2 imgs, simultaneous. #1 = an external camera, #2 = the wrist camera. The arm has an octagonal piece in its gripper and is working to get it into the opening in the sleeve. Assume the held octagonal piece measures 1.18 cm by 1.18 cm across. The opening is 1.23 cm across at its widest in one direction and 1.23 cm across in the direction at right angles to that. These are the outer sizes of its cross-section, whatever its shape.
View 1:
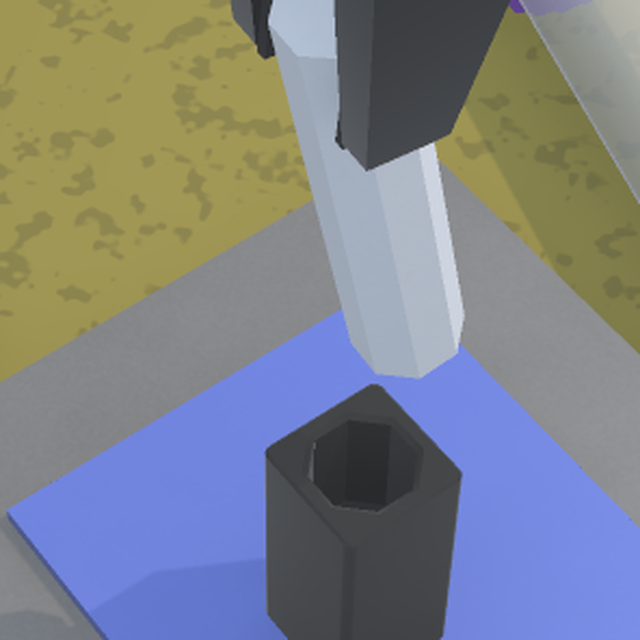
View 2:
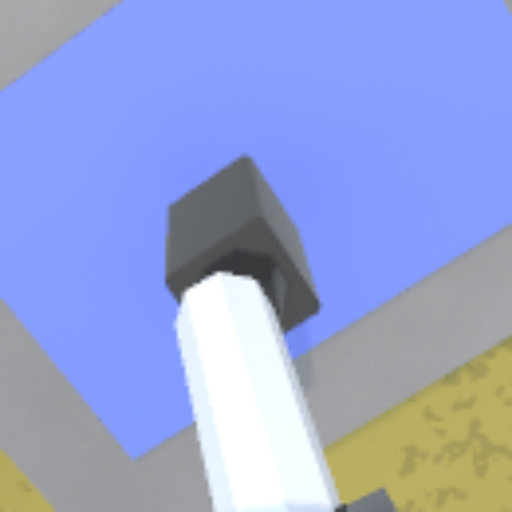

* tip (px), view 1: x=407, y=329
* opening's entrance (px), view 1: x=363, y=462
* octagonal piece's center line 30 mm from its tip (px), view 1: x=375, y=181
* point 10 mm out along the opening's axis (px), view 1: x=365, y=413
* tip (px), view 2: x=224, y=316
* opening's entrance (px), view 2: x=243, y=295
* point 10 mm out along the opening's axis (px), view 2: x=247, y=319
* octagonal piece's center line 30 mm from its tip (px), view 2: x=262, y=452
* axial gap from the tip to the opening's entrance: 21.0 mm
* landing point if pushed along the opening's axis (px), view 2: x=219, y=265
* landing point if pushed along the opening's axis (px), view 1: x=399, y=435
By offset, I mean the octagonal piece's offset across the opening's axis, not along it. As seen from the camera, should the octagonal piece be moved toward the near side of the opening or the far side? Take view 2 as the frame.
far
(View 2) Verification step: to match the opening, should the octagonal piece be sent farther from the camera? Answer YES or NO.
YES
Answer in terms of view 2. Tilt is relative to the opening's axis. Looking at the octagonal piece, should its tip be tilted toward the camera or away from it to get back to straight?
away
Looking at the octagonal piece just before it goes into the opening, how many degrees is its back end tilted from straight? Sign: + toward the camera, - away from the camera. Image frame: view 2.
-10°
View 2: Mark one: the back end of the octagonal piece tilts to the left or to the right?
right
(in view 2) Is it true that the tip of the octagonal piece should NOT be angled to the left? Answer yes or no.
yes
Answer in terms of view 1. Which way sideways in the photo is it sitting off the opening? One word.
right
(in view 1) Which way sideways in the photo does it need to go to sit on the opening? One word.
left
